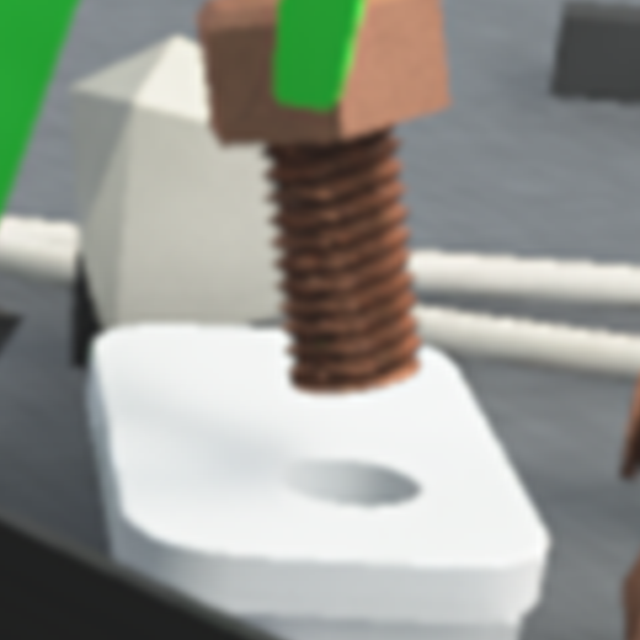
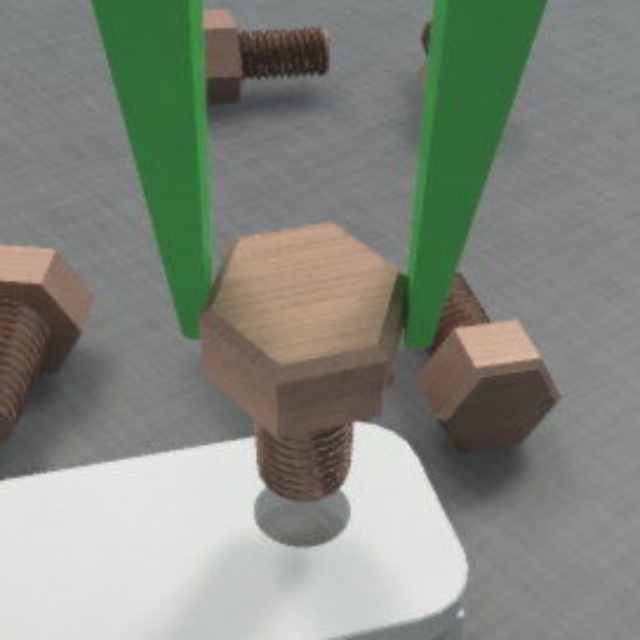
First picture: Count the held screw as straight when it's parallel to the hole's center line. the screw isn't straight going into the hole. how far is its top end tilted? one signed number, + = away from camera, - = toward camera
+2°

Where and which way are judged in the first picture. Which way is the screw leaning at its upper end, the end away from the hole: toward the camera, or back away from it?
Back away from it

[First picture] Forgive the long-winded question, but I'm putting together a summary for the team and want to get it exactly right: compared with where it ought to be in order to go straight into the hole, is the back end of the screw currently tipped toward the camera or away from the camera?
Away

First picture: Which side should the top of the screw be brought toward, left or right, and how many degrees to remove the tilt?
Right, 14°

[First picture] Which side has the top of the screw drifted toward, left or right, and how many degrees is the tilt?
Left, 14°

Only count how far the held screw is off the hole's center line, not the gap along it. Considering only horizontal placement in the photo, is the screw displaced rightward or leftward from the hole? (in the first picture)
It's displaced leftward.
